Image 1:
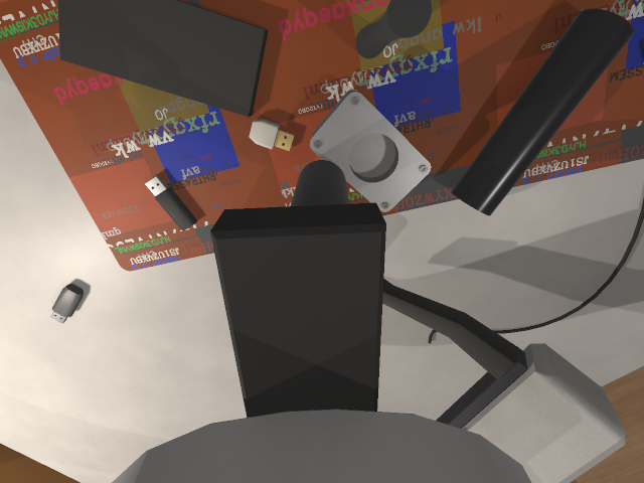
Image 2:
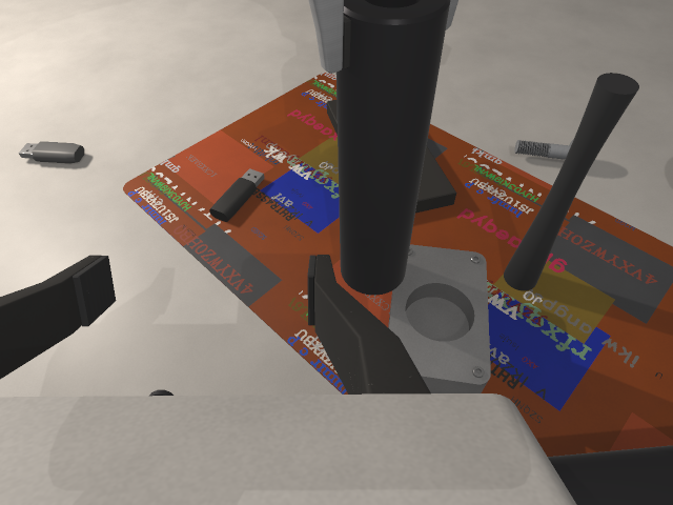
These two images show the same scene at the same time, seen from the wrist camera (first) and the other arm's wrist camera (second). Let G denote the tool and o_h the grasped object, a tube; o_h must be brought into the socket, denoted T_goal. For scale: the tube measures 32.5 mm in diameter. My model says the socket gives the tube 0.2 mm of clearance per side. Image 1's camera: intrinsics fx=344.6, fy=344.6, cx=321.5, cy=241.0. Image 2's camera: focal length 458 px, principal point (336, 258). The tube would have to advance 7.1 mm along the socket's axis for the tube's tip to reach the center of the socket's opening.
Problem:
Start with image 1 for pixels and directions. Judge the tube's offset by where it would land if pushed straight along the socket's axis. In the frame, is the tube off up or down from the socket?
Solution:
down
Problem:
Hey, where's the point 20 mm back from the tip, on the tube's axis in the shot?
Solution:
(321, 193)
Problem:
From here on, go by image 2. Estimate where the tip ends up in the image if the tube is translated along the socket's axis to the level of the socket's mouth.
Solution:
(372, 276)
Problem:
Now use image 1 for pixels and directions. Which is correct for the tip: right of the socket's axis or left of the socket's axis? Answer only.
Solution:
left
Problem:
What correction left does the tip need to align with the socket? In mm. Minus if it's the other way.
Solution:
-34.5
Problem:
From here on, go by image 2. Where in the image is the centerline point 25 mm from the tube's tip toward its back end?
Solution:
(375, 235)
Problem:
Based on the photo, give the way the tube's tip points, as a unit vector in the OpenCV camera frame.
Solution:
[0.02, 0.62, 0.79]
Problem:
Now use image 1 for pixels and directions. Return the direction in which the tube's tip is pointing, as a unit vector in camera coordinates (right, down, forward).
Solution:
[0.02, -0.44, 0.90]
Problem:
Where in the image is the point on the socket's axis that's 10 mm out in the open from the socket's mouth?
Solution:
(375, 162)
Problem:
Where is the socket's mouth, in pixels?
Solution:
(373, 158)
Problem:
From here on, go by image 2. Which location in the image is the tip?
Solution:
(372, 268)
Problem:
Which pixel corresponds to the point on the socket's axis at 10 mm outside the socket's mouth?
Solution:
(443, 299)
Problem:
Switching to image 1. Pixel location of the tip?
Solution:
(321, 184)
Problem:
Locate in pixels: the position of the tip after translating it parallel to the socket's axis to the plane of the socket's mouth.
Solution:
(322, 181)
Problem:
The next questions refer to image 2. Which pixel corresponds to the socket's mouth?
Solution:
(439, 310)
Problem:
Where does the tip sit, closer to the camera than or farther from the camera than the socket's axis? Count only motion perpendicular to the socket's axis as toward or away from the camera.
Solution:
farther
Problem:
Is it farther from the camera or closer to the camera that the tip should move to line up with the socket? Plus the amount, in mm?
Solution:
13.1 mm closer
